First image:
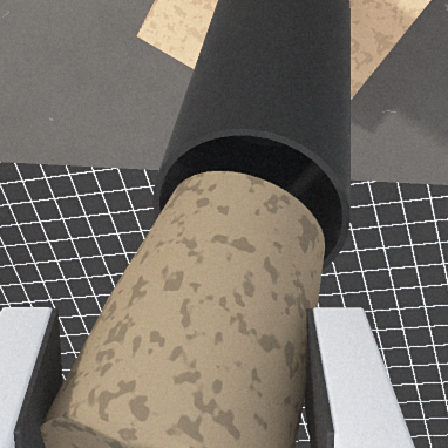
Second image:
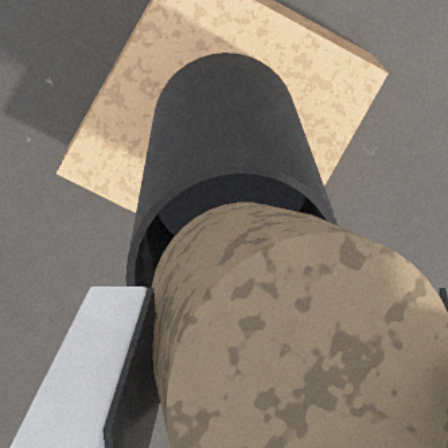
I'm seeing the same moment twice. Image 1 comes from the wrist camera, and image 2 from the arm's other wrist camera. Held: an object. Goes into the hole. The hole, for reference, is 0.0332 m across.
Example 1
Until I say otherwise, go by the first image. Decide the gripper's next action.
Tilt the object's tail end 8.1 degrees right and 12.8 degrees to the near side, pivoting on its leading end. Move the object 0.9 mm to the far side. Then guide it straight in.
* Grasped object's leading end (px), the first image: (245, 227)
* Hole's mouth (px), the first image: (249, 212)
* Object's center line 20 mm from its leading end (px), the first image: (209, 329)
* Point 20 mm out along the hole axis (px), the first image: (235, 295)
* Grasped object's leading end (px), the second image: (240, 293)
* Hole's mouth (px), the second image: (238, 273)
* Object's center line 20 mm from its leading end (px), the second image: (269, 329)
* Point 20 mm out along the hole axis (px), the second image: (243, 336)
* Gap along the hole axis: 5.2 mm
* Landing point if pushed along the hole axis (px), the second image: (238, 278)
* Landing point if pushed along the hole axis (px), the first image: (248, 208)

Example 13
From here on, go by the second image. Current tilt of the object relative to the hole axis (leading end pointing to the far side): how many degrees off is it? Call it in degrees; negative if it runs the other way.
+11.1

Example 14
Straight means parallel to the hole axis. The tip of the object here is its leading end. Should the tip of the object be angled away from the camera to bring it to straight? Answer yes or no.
no
